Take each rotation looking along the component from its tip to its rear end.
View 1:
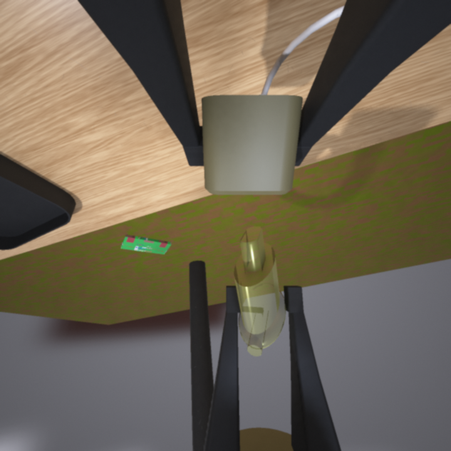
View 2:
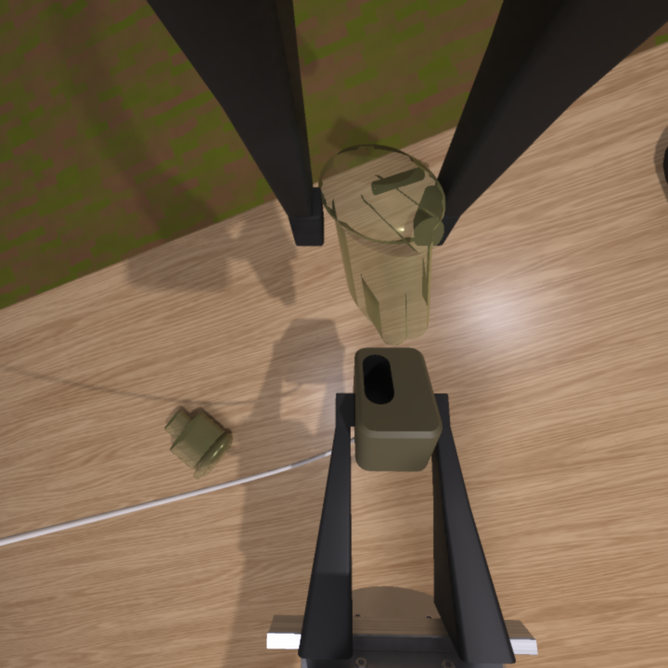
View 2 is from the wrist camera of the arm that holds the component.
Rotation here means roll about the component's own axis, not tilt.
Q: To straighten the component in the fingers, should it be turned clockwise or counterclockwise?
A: Counterclockwise
